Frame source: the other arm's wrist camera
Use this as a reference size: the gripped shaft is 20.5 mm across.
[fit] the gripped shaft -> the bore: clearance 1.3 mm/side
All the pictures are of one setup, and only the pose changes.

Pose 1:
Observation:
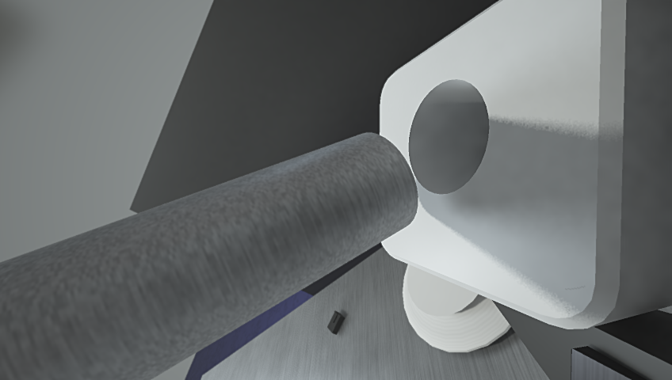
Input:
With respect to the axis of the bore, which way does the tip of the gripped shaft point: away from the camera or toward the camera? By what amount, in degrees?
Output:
Away, 10.9°
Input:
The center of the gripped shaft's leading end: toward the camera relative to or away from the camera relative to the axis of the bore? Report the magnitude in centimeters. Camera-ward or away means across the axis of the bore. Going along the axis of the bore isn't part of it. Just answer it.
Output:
Away, 0.2 cm
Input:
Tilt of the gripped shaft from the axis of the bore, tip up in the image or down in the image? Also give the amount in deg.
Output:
Up, 20.6°
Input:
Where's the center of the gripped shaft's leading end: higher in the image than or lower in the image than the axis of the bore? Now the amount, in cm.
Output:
Lower, 1.0 cm

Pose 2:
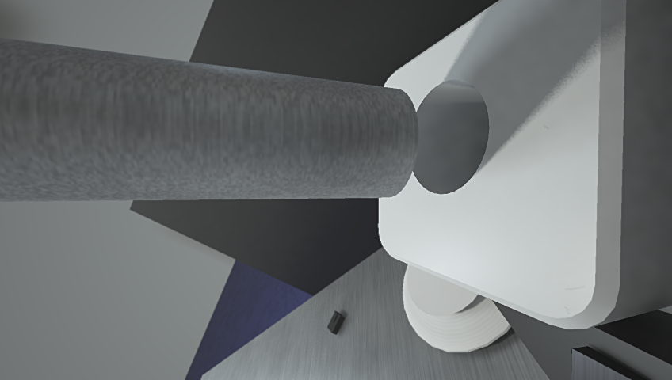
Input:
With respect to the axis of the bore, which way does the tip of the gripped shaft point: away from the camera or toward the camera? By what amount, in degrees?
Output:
Toward, 2.1°
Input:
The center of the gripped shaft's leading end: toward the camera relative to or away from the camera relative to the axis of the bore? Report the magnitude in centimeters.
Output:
0.0 cm
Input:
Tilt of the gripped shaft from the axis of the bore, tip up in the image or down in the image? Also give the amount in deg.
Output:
Up, 0.9°
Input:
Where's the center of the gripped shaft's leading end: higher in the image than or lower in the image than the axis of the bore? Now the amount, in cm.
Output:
Lower, 0.2 cm

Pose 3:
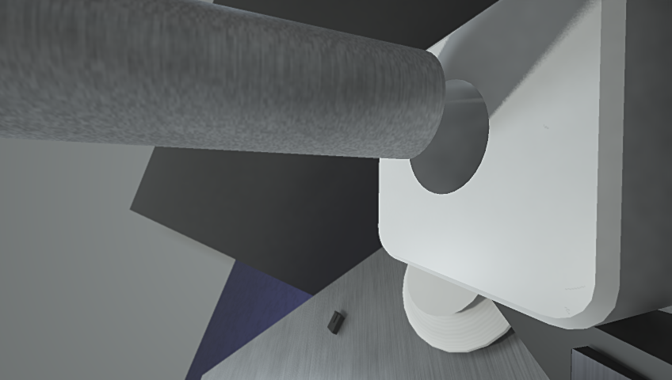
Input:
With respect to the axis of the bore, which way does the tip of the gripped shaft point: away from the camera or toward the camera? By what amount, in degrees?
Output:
0.0°
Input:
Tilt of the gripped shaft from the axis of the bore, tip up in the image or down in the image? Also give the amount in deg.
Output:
Up, 0.1°
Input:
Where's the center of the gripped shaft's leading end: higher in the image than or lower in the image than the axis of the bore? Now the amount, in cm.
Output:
Higher, 0.5 cm

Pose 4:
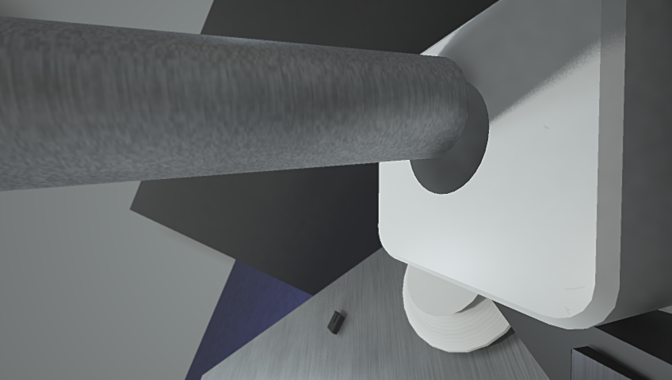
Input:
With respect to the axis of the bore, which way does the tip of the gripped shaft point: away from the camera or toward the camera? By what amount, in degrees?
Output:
Away, 3.0°
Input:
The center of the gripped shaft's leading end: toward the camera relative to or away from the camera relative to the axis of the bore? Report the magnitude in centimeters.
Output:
Away, 0.4 cm
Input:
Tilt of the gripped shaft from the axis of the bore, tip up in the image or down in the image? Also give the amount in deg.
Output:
Up, 5.8°
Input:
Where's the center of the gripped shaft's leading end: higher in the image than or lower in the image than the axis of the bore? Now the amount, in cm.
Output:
Higher, 0.6 cm

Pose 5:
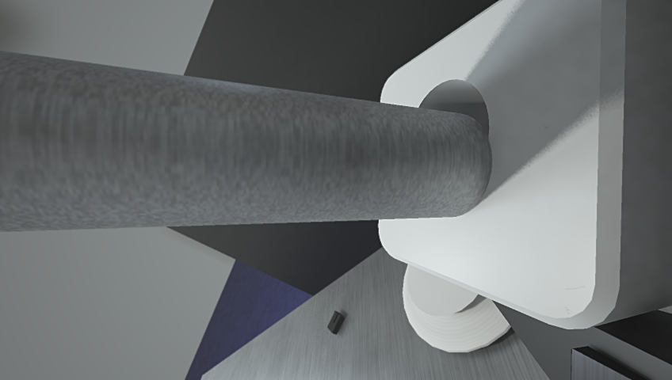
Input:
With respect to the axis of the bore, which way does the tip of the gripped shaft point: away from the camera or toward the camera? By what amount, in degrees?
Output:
Away, 0.3°
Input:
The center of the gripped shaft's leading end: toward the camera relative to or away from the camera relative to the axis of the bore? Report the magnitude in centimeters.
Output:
Toward, 0.3 cm
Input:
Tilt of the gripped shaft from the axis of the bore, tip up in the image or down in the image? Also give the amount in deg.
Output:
Down, 0.1°
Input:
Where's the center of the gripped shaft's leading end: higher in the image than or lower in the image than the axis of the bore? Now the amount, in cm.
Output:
Lower, 0.5 cm

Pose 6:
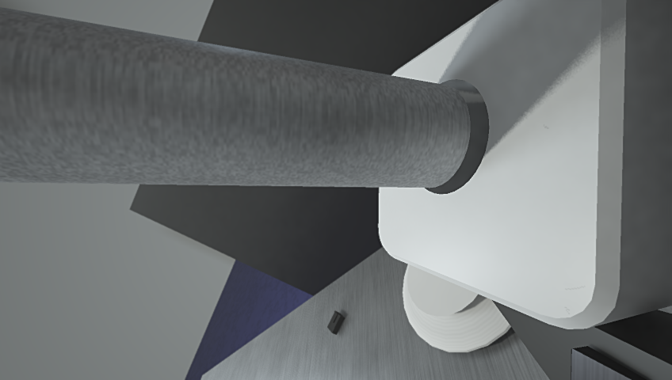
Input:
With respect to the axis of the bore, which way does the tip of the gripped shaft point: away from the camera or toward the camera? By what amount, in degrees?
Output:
0.0°
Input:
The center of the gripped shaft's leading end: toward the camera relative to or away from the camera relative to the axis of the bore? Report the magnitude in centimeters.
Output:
0.0 cm
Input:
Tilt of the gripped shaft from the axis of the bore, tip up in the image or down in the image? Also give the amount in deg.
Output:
0.0°
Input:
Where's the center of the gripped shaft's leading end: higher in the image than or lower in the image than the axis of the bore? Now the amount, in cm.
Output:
0.0 cm
